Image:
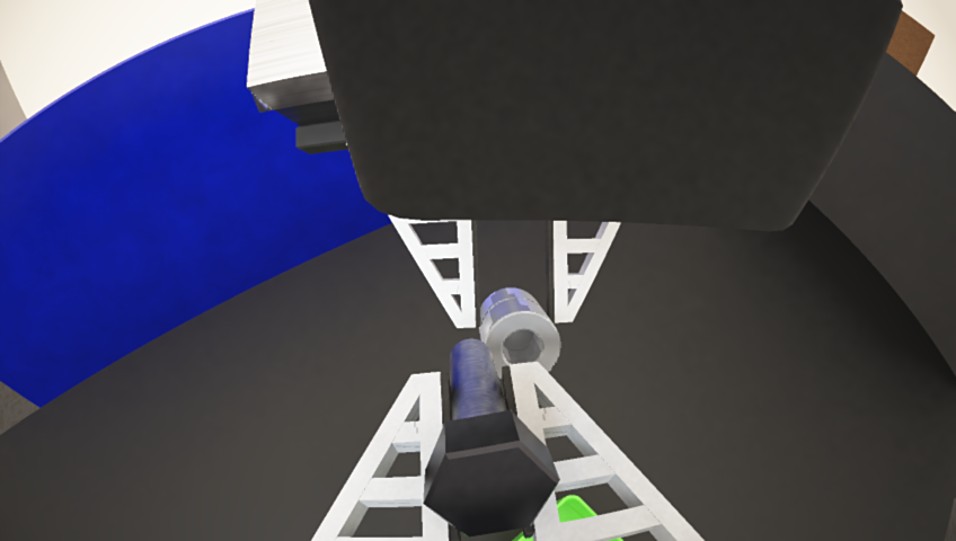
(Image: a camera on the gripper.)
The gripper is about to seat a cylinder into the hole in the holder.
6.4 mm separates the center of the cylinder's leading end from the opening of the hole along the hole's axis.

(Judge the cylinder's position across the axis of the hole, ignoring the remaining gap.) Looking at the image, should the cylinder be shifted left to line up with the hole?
No
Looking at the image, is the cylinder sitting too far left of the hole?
Yes
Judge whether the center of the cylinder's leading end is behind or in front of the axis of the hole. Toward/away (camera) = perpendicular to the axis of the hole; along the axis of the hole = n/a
in front
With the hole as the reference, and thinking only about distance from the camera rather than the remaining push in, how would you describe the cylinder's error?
Closer to the camera than the target
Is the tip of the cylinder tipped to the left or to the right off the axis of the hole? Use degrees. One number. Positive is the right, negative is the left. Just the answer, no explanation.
-1.4
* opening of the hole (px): (522, 349)
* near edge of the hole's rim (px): (518, 331)
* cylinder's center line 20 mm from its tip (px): (477, 404)
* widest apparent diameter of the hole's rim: 40 px
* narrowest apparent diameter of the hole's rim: 36 px
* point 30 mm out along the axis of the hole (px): (551, 418)
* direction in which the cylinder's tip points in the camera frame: [-0.05, -0.23, 0.97]
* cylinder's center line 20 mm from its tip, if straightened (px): (474, 404)
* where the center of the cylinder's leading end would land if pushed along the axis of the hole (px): (469, 345)
